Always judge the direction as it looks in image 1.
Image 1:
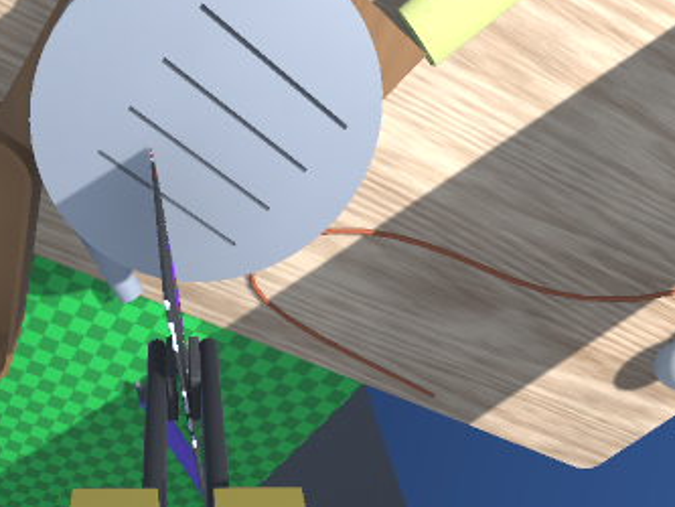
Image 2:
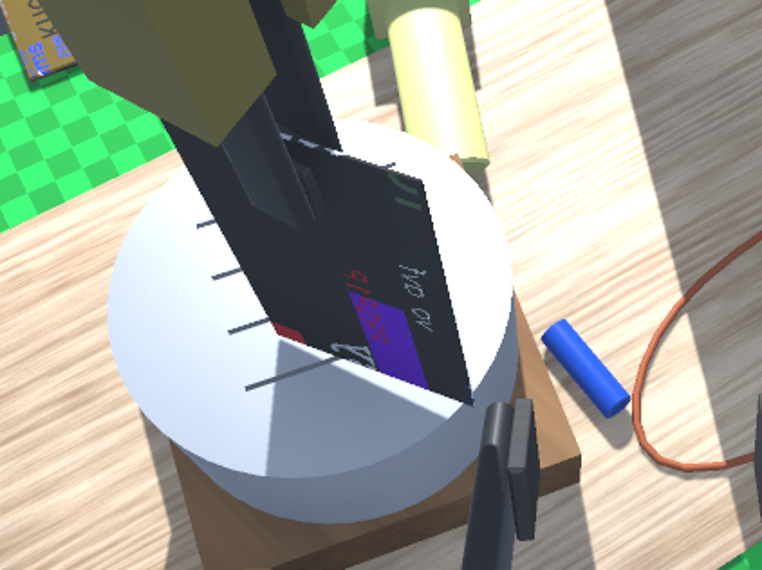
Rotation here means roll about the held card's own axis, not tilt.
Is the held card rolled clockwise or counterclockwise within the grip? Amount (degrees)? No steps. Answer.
7° counterclockwise
